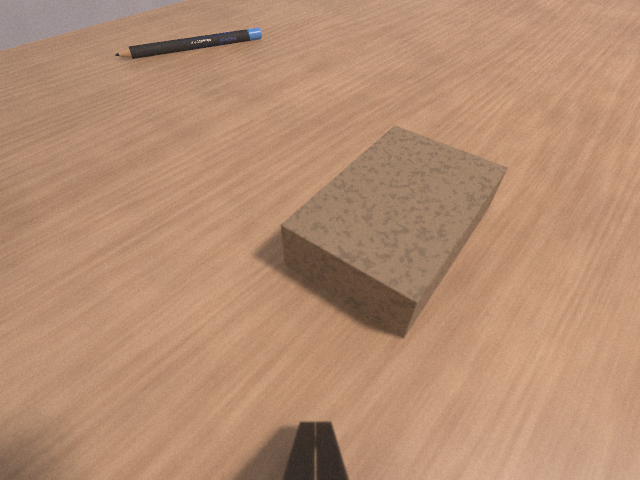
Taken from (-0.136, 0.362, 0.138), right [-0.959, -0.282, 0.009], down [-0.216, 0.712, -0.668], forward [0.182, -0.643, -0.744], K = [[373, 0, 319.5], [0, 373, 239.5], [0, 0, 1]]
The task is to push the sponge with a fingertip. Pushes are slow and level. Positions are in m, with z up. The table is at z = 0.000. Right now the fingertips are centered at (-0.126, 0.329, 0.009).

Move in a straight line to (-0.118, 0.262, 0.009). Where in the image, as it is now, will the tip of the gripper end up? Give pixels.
(340, 264)

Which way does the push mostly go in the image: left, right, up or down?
up

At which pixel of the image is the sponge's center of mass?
(398, 215)

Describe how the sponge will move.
It slides, and turns clockwise by about 5° (seen from above).

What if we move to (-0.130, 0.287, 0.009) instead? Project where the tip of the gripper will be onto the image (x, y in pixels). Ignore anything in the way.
(356, 321)

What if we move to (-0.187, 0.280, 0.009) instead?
(509, 343)
